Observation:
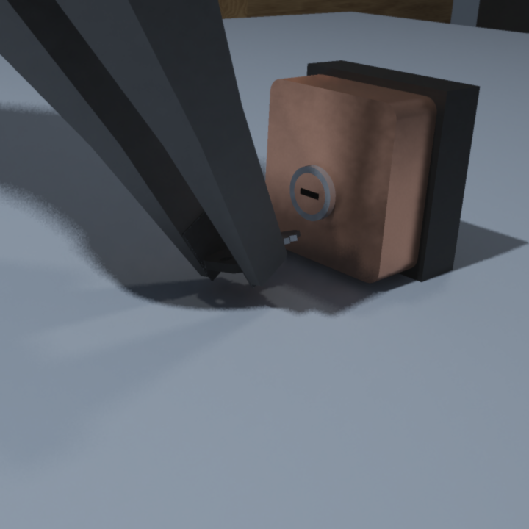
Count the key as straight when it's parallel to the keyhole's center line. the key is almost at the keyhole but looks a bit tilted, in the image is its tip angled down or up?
its tip is angled up.
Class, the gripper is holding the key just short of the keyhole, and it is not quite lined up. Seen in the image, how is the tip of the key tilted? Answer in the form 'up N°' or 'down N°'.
up 5°
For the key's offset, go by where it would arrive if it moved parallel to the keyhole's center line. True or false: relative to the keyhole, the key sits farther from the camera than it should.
True
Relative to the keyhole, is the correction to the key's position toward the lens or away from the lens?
Toward the lens
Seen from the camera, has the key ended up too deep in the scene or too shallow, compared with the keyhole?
Too deep
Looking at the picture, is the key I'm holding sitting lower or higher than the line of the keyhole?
lower
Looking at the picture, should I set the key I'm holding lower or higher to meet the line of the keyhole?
higher
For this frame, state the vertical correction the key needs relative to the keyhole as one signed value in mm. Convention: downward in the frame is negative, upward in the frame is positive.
+12 mm
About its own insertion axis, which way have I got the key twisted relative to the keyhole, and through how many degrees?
Counterclockwise, through 12 degrees.
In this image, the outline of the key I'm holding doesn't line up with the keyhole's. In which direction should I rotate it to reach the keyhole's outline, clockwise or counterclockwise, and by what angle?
Clockwise, 12°.
